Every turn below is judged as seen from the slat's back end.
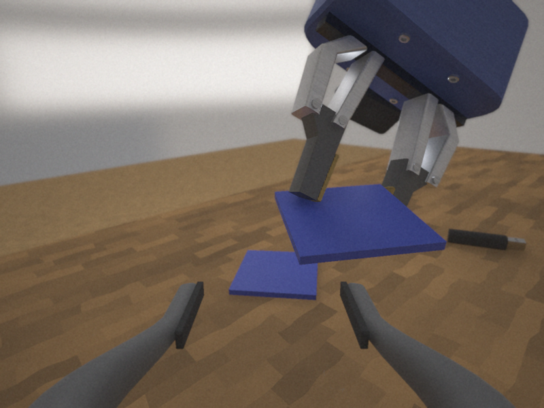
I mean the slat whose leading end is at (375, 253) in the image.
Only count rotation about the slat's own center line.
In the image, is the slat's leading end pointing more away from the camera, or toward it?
Toward
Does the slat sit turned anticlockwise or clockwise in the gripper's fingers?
Clockwise
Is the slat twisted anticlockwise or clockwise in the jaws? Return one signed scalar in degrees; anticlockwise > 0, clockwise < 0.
-31.7
